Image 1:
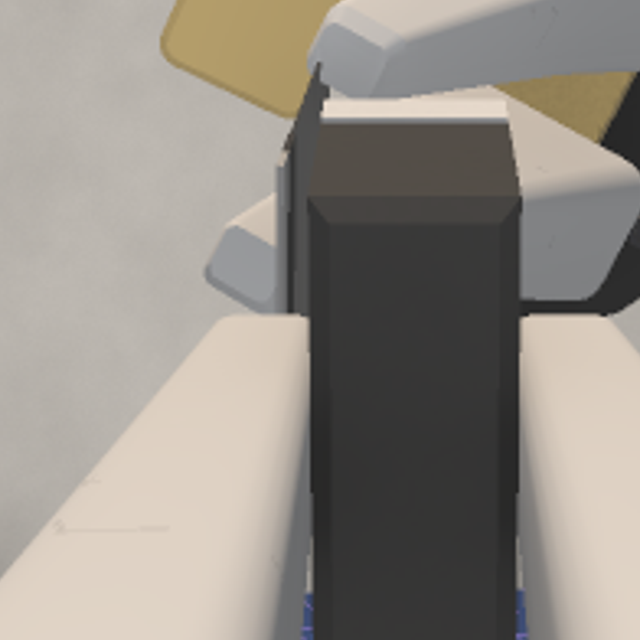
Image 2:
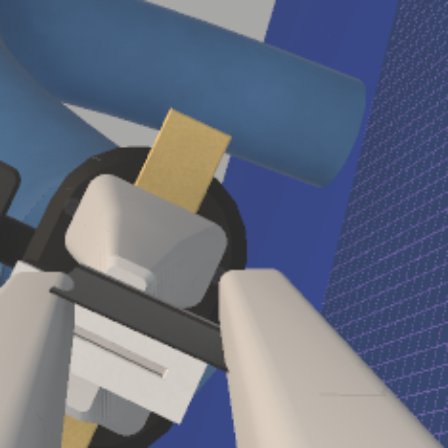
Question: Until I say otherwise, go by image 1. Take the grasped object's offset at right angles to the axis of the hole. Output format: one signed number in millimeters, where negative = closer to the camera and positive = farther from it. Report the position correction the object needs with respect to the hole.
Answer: -5.1

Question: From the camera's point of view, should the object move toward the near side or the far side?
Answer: Toward the near side.

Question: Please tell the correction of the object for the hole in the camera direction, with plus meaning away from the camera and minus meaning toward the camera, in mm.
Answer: -5.1 mm

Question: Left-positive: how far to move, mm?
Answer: -9.8 mm

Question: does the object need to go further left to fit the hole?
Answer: no

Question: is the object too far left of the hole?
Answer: yes

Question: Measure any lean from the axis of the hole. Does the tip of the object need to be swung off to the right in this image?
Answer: Yes.
